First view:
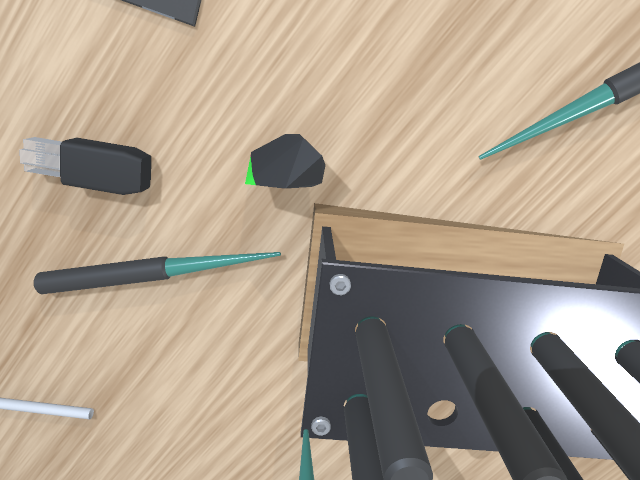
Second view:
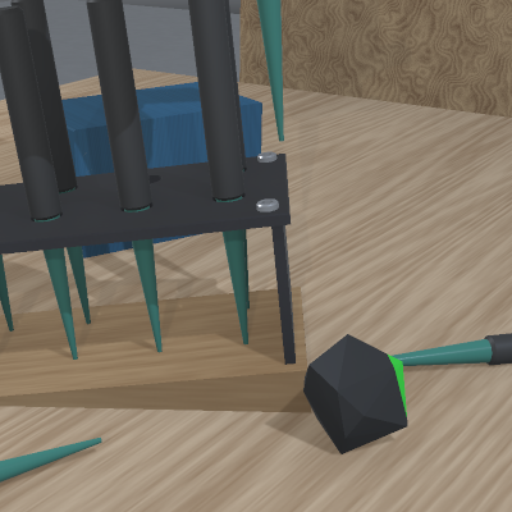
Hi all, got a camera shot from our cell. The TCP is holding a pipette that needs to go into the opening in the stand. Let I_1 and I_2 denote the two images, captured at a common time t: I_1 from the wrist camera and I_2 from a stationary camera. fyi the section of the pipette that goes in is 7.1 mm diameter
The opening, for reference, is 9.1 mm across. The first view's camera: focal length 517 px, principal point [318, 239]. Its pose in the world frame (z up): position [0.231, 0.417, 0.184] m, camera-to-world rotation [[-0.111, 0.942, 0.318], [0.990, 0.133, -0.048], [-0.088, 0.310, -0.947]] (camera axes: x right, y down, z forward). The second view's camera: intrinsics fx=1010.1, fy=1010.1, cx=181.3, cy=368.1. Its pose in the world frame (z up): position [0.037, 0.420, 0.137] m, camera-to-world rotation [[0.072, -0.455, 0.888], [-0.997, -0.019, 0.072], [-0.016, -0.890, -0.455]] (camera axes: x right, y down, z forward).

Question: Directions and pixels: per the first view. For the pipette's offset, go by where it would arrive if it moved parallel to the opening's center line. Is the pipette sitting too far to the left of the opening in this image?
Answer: Yes

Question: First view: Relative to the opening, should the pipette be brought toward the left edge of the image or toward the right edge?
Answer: It should be brought toward the right edge.

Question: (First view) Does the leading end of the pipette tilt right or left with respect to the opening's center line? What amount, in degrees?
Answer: left, 1 degree
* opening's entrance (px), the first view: [442, 413]
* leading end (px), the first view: [306, 431]
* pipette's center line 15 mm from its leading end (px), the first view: [306, 469]
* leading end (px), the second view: [281, 140]
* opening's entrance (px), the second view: [146, 179]
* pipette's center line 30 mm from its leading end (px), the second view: [272, 35]
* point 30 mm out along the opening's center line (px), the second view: [130, 76]
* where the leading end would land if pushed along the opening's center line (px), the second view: [283, 159]
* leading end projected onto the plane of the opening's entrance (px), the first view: [305, 418]

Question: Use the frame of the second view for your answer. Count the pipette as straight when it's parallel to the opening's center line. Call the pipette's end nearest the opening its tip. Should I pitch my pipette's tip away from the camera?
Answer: No.

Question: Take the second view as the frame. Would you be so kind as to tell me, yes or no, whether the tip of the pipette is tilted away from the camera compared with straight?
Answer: Yes

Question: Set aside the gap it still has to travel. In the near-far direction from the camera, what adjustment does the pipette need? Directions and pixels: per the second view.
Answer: Move it nearer the camera.

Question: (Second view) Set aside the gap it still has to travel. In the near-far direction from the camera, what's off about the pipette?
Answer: It's too far from the camera.
